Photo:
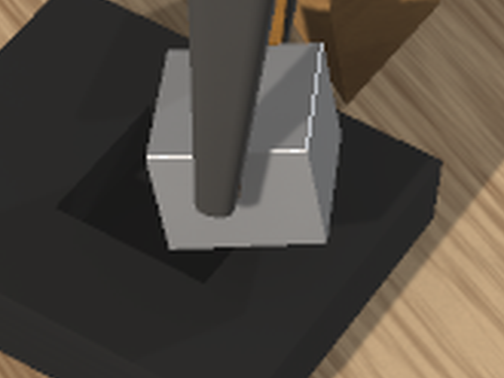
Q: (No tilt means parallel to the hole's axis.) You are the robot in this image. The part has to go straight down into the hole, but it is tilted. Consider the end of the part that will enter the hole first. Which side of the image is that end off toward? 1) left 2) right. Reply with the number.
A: 2
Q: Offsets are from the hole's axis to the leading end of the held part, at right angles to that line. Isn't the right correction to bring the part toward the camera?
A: No
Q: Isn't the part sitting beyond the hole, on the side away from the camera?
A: No
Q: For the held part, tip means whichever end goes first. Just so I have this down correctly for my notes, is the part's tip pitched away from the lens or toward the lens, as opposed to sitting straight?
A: Toward
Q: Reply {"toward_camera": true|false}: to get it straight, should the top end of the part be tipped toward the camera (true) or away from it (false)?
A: {"toward_camera": true}
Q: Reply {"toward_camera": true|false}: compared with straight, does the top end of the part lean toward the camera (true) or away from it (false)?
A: {"toward_camera": false}
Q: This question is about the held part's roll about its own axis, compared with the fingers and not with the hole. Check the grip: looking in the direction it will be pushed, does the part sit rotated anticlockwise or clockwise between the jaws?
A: It sits rotated anticlockwise between the jaws.
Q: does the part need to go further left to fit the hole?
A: yes
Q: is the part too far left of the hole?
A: no
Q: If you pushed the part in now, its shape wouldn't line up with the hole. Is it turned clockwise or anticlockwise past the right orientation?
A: It's turned anticlockwise past it.
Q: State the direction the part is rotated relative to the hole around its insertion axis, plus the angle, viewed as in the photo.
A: counterclockwise, 25.4°
